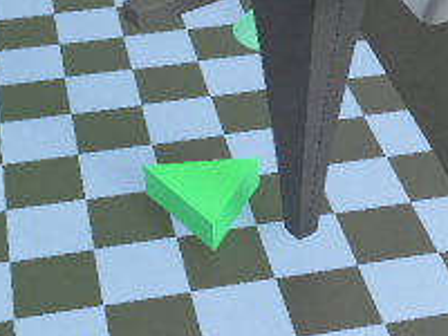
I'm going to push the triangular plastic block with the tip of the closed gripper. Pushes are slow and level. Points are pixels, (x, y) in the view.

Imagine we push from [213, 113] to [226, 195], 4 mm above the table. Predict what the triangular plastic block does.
It slides, and turns clockwise by about 35° (seen from above).
